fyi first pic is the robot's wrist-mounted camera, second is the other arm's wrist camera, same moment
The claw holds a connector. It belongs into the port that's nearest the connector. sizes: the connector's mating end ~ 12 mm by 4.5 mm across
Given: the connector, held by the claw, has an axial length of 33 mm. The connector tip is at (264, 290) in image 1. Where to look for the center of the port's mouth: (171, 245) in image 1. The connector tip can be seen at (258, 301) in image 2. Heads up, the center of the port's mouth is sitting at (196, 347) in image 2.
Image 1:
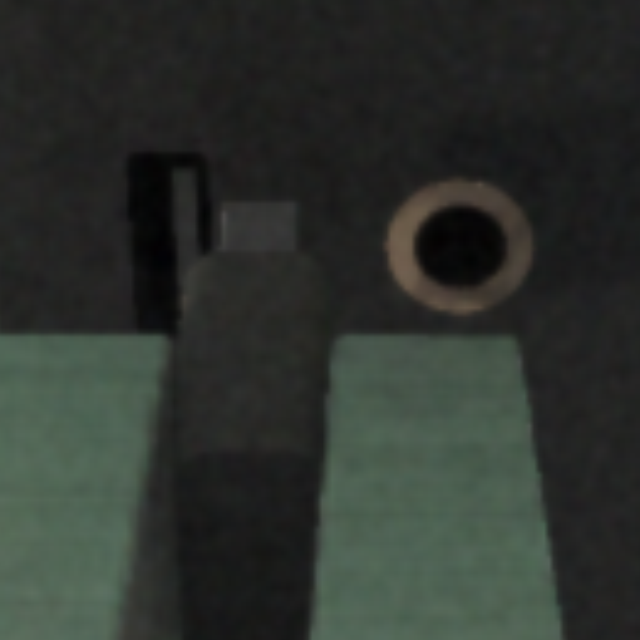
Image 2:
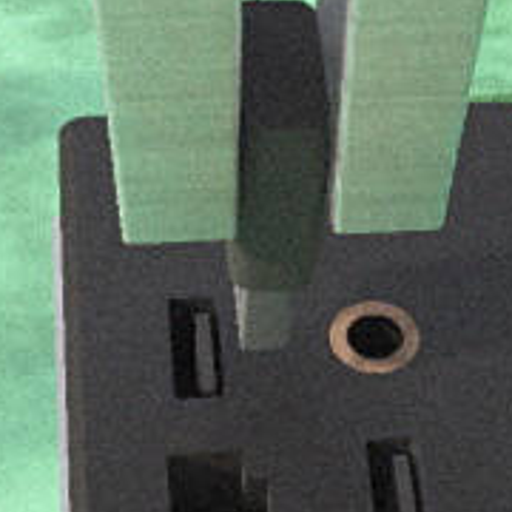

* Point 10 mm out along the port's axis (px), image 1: (157, 319)
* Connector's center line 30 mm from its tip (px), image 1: (253, 554)
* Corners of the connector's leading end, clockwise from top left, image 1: (223, 199), (299, 198), (303, 377), (230, 378)
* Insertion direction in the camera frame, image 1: [-0.01, -0.50, 0.87]
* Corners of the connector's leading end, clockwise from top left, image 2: (231, 255), (276, 253), (287, 349), (240, 351)
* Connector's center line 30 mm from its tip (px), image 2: (278, 88)
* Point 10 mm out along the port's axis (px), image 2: (195, 284)
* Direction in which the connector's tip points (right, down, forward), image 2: [-0.17, 0.62, 0.76]
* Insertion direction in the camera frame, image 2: [-0.13, 0.62, 0.77]
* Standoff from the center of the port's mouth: 6.6 mm
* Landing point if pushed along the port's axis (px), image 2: (257, 341)
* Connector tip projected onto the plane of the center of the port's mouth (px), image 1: (270, 242)
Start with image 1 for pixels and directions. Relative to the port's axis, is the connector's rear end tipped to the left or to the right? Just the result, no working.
Right
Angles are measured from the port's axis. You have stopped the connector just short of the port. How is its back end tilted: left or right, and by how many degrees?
Right, 2°
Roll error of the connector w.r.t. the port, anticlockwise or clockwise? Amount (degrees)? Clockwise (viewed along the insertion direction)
0°
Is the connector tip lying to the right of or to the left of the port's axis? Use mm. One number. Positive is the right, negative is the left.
+6.0
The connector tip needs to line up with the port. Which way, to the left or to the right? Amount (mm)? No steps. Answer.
Left, 6.0 mm
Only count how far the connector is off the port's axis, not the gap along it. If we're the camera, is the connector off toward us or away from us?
toward us
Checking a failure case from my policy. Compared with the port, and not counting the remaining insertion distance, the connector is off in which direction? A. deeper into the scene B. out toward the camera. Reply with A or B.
B
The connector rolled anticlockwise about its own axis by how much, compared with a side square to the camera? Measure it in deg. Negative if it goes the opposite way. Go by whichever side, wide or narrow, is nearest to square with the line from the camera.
+4
